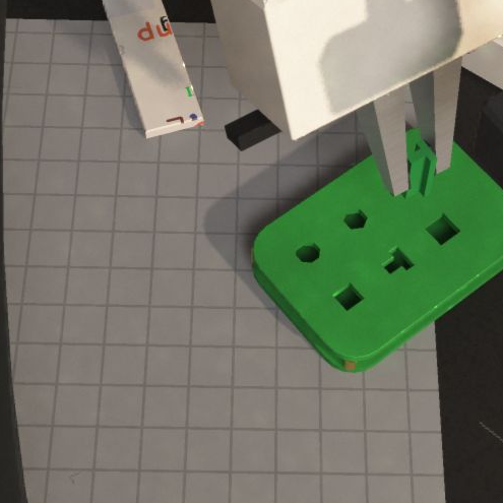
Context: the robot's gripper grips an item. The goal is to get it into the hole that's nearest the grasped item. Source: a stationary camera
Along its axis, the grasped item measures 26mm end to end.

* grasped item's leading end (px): [412, 190]
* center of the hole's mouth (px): [395, 262]
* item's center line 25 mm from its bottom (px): [419, 156]
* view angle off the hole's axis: 29°
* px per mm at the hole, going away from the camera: 2.1
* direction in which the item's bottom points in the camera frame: [0.00, 0.50, 0.86]
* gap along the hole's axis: 0.0568 m
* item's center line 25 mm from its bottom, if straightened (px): [420, 154]
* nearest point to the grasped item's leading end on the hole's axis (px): [411, 191]
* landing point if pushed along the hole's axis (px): [397, 261]

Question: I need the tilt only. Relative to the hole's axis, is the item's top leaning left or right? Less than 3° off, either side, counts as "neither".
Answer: neither

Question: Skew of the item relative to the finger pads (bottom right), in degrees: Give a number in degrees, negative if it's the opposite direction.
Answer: 2

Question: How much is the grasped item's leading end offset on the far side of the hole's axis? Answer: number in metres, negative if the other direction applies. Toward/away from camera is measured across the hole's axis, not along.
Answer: 0.0006

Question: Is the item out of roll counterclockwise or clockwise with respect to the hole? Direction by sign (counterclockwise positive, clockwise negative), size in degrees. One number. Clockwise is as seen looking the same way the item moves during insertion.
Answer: -7

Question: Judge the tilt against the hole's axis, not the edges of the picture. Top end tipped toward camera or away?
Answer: toward

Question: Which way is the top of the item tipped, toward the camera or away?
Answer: toward
